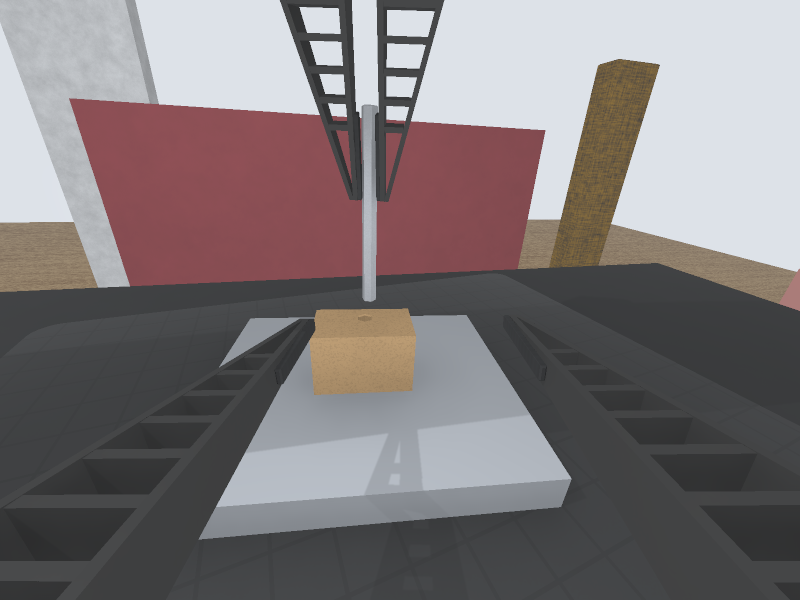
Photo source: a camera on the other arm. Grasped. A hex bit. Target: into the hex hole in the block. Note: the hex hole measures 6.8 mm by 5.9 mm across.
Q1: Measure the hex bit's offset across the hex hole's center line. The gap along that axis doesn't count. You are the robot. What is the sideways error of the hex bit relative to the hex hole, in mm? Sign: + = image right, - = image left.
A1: +2.0 mm
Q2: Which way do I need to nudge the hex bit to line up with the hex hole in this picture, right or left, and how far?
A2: Left, 2.0 mm
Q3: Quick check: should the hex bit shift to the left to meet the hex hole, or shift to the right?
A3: It should shift to the left.
